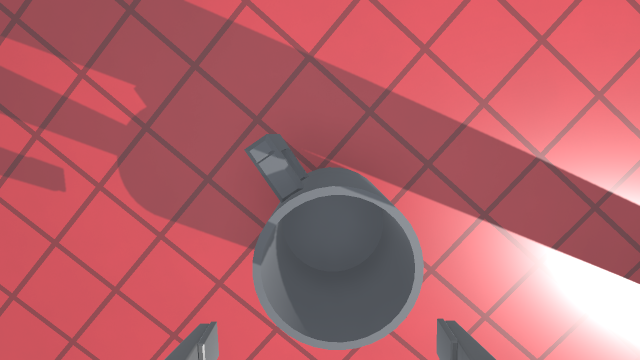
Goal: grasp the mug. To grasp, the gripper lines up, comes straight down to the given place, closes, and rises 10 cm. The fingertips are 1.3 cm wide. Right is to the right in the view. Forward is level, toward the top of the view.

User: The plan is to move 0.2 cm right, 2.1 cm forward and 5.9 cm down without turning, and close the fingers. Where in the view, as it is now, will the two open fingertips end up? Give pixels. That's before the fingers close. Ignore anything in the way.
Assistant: (253, 234) and (404, 232)

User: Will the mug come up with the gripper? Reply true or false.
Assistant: true

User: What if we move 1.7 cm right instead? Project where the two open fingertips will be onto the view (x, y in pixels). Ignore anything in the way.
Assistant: (264, 338) and (483, 335)

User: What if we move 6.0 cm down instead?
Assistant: (252, 271) and (399, 269)

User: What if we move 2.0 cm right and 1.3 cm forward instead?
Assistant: (271, 304) and (493, 301)

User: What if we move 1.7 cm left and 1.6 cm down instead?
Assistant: (187, 315) and (380, 312)

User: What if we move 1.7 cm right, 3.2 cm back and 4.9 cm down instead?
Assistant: (281, 339) and (434, 337)

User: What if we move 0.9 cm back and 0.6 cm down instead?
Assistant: (222, 350) and (429, 348)

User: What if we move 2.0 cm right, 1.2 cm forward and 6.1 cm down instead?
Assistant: (290, 250) and (438, 248)
